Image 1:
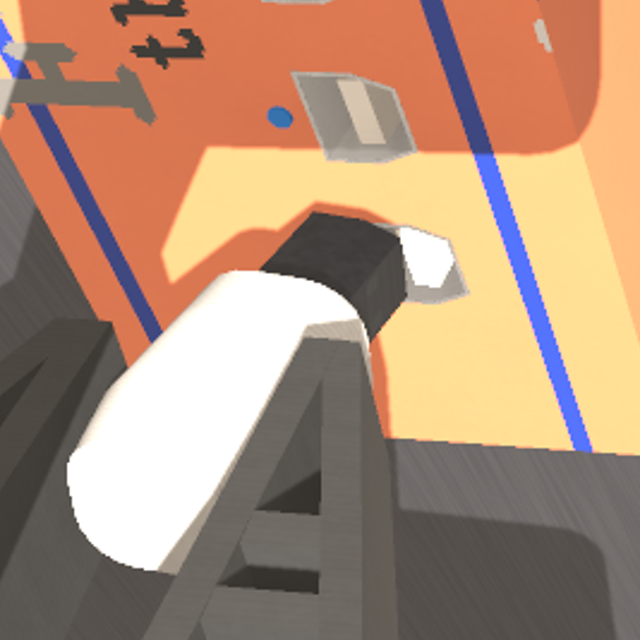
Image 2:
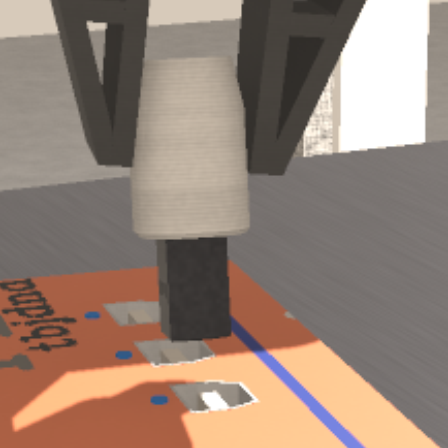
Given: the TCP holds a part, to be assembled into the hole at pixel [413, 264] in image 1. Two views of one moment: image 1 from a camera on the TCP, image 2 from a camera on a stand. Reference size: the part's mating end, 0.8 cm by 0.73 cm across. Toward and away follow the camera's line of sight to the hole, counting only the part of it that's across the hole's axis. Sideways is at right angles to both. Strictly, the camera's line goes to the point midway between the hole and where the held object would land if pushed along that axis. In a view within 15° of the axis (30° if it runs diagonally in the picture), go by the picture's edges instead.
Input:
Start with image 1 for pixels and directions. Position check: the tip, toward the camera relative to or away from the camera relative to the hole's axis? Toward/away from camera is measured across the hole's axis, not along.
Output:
Toward
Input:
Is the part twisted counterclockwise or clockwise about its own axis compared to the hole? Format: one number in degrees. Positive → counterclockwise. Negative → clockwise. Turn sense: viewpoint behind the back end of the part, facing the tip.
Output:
-8
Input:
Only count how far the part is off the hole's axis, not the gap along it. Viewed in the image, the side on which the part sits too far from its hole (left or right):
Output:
Left
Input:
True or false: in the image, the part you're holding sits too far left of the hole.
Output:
True
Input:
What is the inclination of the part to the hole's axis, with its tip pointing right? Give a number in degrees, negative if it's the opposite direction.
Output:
6
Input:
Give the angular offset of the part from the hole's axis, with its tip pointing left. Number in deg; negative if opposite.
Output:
-6
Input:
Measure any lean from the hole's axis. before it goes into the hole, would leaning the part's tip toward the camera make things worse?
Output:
no
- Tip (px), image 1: (362, 259)
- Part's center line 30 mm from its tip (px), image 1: (165, 489)
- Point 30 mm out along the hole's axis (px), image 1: (256, 541)
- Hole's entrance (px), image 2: (214, 395)
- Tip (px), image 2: (196, 335)
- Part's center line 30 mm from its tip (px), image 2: (183, 79)
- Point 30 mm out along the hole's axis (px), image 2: (215, 141)
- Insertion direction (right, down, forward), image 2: [0.01, 0.97, 0.23]
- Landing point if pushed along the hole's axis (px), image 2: (196, 379)
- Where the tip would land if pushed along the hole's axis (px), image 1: (389, 214)
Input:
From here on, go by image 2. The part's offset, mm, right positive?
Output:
-2 mm
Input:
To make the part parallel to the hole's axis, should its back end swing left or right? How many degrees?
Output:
Right, 3 degrees
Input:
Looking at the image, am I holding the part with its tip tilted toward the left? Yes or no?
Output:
No
